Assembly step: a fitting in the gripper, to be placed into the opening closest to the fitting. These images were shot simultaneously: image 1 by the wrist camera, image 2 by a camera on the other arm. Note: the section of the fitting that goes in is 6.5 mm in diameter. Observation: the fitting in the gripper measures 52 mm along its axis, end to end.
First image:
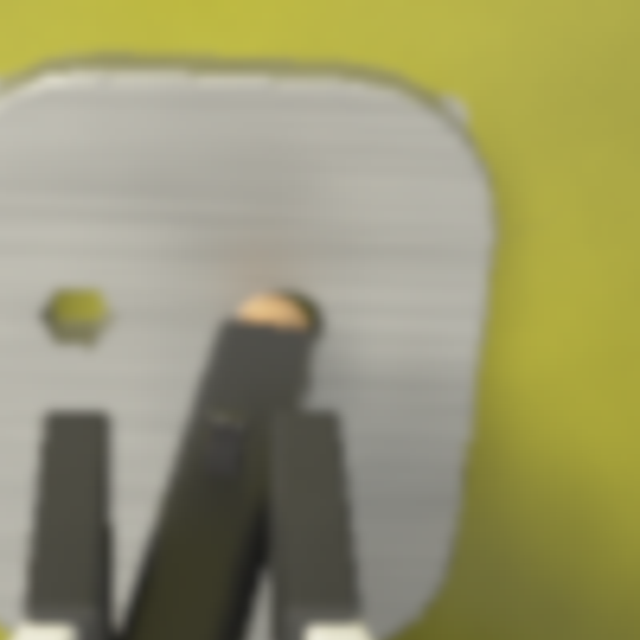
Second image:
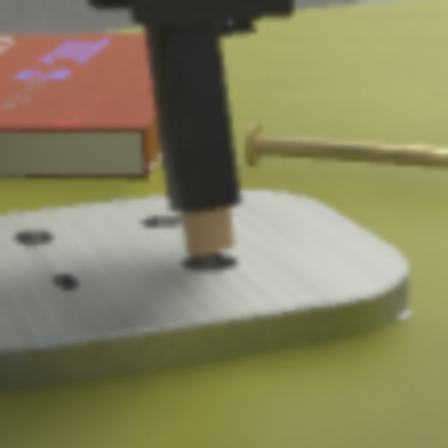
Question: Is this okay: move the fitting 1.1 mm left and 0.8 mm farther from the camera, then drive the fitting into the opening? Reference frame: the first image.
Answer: No. That move goes the wrong way. Swing the fitting's tail end 11° right and 2° closer to the camera, pivoting on its tip. Shift the fitting 1.1 mm right and 0.8 mm farther from the camera. Then push it straight in.
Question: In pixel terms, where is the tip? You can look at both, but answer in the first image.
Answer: (273, 325)
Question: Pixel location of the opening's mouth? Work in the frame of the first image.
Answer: (285, 324)
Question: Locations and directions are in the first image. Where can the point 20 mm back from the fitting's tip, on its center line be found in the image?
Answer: (236, 453)
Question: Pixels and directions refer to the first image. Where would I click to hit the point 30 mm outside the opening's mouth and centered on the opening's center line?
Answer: (299, 513)
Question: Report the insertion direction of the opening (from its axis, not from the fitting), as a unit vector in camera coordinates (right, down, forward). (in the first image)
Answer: [0.00, -0.53, 0.85]
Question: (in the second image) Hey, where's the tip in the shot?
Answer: (211, 249)
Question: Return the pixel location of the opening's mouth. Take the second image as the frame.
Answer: (209, 262)
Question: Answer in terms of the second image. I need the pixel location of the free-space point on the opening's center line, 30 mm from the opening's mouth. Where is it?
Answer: (205, 25)
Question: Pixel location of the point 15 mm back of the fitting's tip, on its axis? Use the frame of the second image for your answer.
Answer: (195, 132)
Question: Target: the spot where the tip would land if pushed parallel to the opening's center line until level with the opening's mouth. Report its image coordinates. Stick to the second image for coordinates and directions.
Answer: (211, 259)
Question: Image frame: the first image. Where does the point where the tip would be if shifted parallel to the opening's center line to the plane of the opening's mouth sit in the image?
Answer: (272, 318)
